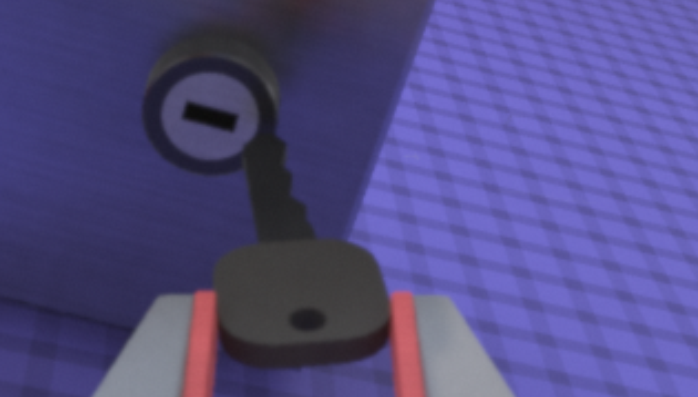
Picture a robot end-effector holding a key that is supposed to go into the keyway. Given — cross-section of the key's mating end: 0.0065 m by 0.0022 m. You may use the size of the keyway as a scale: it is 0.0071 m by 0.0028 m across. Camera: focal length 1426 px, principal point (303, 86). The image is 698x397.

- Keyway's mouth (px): (210, 116)
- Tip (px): (265, 140)
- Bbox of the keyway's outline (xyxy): [180, 100, 239, 133]
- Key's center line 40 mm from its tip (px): (307, 332)
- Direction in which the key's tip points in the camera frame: [-0.13, -0.46, 0.88]
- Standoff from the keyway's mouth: 3.1 mm
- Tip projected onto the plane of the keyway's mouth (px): (265, 129)
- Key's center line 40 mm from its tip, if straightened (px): (255, 316)
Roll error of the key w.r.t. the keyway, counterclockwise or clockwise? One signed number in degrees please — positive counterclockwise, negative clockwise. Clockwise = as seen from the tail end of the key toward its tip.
17
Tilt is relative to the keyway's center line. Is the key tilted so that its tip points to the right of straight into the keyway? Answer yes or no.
no
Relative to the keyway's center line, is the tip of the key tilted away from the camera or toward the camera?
Toward
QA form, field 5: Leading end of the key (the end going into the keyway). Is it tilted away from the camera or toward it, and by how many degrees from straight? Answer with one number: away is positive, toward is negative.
-2°
